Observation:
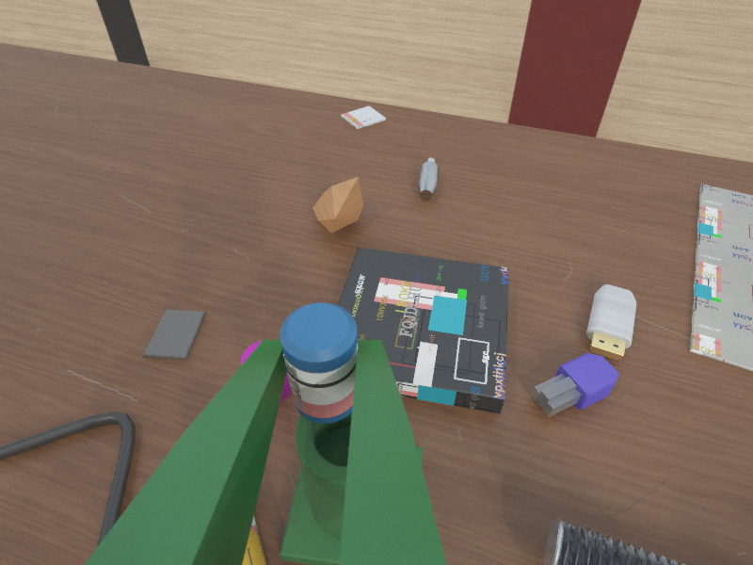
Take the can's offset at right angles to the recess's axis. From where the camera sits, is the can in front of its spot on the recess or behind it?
behind
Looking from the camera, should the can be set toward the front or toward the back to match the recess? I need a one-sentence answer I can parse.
It should be set toward the front.
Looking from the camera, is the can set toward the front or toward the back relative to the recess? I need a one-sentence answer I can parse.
It is set toward the back.
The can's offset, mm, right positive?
-6 mm
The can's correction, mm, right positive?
6 mm
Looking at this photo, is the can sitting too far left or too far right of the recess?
It's sitting too far left.
